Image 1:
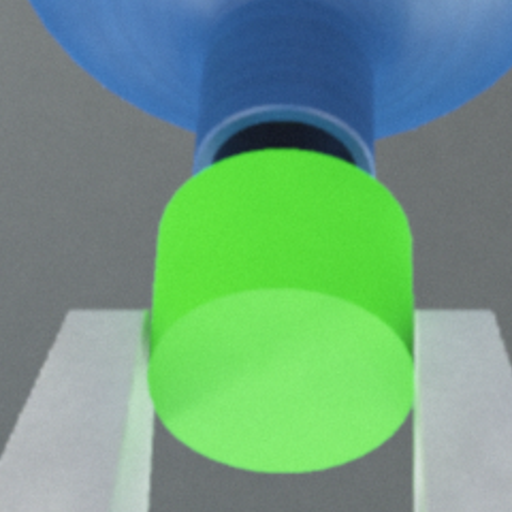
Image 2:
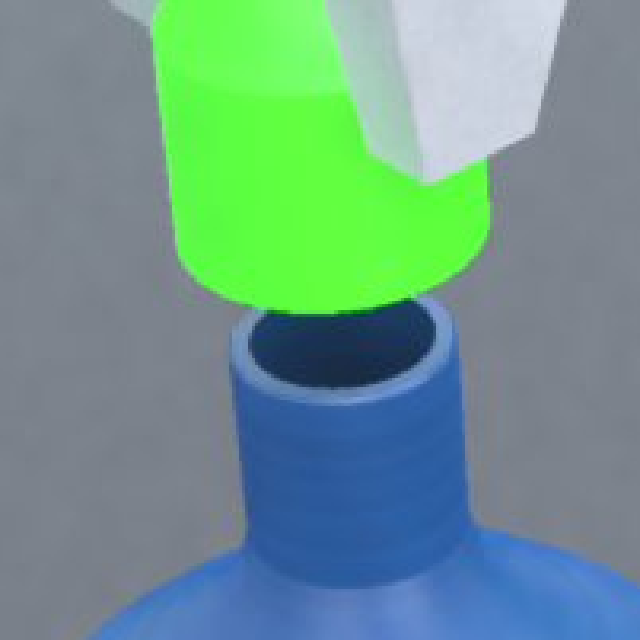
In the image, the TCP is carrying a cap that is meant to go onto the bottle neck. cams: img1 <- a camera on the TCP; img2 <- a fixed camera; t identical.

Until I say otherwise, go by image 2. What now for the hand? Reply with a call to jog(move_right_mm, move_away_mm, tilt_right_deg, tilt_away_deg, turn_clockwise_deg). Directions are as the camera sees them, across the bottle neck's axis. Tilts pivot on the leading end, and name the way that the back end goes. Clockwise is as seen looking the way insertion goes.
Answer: jog(0.0, -0.3, 0, 0, 0)
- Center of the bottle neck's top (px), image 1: (284, 178)
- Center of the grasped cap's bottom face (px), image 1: (285, 243)
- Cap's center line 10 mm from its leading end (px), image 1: (282, 338)
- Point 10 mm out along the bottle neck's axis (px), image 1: (281, 267)
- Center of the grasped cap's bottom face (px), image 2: (333, 231)
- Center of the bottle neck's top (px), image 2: (342, 336)
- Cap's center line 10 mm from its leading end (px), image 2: (319, 84)
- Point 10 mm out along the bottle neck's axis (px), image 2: (330, 194)
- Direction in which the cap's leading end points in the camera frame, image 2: [0.07, 0.78, 0.62]
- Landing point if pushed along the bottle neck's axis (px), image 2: (341, 334)
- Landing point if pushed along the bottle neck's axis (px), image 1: (287, 179)

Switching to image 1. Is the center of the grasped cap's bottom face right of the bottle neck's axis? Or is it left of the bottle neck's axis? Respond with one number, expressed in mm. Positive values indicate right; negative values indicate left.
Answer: 0.2
